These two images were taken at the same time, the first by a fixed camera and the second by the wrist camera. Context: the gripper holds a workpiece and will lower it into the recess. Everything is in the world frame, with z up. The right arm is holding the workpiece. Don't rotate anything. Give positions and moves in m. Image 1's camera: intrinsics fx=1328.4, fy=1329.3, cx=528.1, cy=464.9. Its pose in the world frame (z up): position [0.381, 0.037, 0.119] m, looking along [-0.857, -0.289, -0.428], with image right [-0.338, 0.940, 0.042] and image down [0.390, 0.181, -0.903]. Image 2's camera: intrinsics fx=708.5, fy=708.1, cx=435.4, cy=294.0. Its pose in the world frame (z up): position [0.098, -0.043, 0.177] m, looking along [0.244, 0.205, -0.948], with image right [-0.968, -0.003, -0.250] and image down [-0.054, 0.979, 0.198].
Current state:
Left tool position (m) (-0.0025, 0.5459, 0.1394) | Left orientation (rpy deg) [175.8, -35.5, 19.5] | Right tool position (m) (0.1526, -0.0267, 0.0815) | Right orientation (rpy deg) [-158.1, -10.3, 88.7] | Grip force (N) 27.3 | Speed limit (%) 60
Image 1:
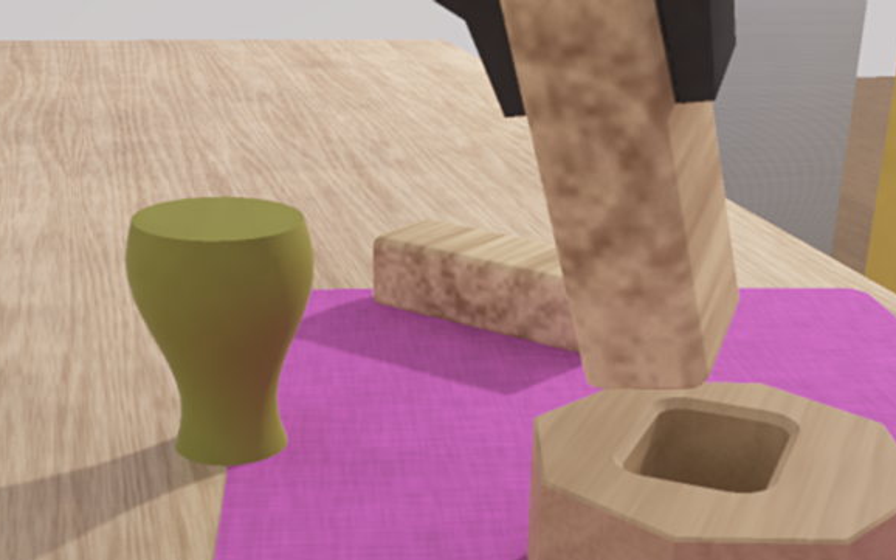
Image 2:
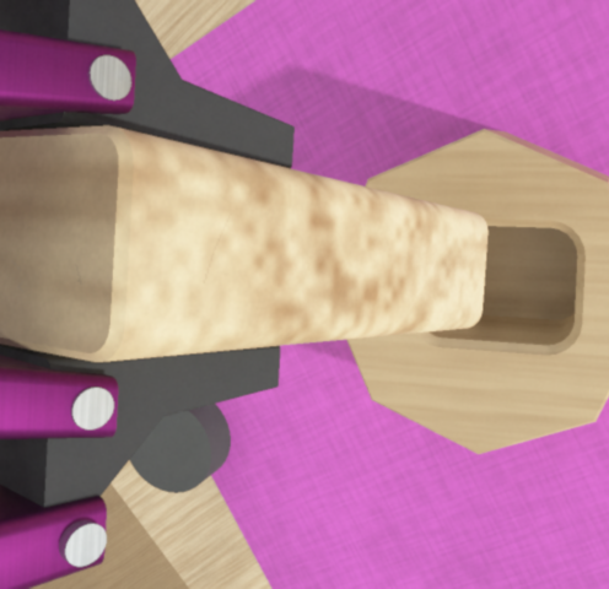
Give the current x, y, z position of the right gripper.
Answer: (0.1526, -0.0267, 0.0815)
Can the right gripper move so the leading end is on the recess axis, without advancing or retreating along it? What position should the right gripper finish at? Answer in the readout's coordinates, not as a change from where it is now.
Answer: (0.1395, -0.0182, 0.0815)
